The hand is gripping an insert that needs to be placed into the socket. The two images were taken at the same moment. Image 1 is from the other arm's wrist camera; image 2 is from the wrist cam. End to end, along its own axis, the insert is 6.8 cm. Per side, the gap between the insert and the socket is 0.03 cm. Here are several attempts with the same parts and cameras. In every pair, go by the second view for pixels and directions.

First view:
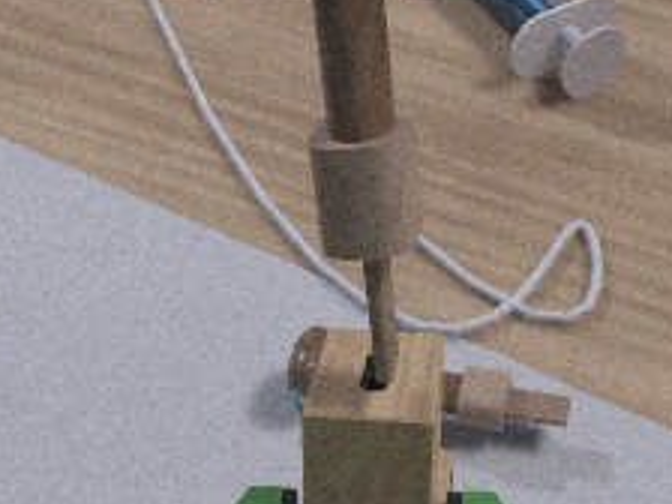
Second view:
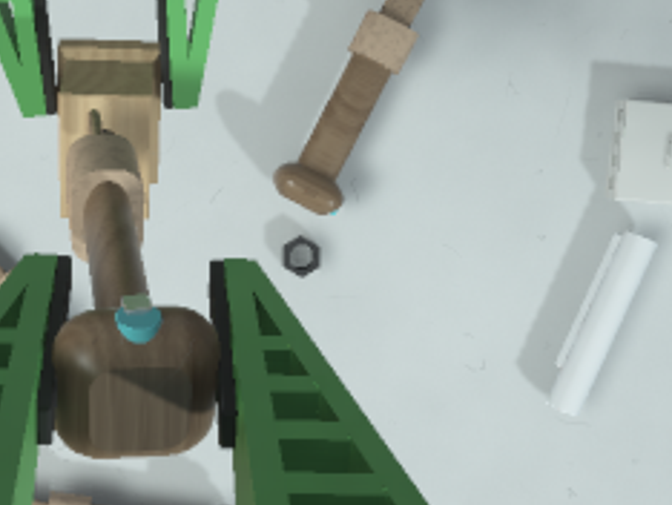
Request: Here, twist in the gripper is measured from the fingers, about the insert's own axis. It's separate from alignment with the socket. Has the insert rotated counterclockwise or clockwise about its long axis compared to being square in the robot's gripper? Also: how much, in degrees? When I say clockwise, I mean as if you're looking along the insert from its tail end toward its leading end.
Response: clockwise, 0.2°

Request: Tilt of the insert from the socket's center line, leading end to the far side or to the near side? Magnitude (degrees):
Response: near side, 2.2°

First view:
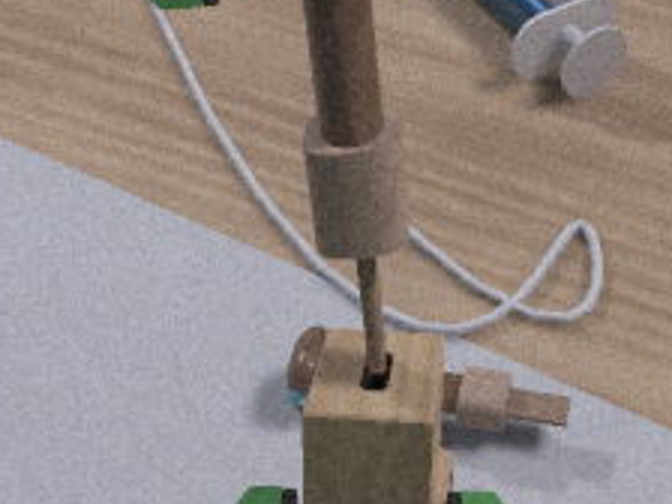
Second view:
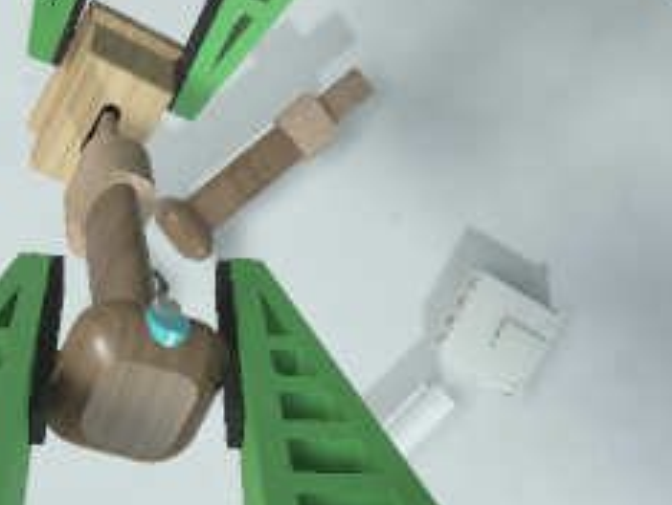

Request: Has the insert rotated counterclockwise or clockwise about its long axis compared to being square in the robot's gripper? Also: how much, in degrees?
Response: clockwise, 21.0°

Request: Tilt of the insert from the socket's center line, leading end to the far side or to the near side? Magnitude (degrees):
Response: near side, 2.5°
